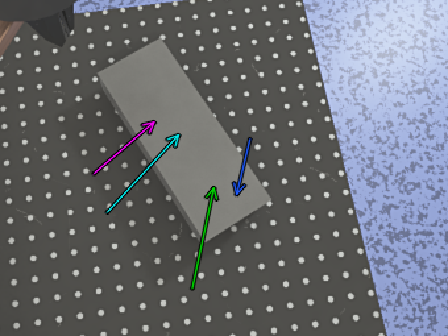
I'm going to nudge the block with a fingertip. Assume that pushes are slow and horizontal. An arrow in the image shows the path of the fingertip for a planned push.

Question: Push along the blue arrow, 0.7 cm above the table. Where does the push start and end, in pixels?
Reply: From [250, 138] to [236, 194]

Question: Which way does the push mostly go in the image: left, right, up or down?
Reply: down

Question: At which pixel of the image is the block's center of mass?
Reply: [180, 140]

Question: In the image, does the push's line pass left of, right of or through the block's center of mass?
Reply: Right of it

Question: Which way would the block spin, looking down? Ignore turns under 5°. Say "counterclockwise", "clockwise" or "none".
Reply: clockwise
